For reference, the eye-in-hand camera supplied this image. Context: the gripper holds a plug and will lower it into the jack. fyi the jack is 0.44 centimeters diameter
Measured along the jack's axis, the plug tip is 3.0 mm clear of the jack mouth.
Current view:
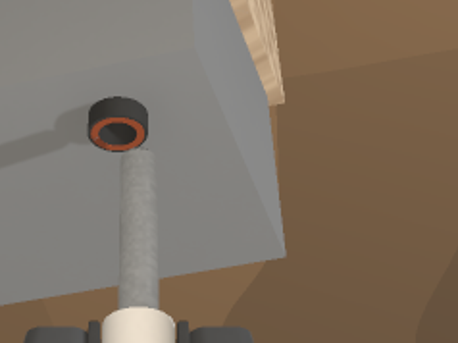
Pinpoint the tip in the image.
(138, 154)

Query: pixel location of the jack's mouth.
(117, 133)

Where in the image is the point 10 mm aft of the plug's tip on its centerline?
(138, 244)

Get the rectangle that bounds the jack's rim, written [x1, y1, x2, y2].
[98, 122, 137, 145]

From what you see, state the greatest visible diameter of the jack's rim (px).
39 px

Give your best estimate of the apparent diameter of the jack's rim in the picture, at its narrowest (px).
24 px

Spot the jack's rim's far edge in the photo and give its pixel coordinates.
(117, 145)

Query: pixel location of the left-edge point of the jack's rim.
(98, 133)

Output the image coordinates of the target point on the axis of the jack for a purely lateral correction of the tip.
(117, 157)

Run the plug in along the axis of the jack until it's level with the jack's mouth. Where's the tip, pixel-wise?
(138, 130)

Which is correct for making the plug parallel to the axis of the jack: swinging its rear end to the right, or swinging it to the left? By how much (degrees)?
0°

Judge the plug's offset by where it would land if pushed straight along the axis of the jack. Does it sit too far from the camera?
No.

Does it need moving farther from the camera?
Yes.
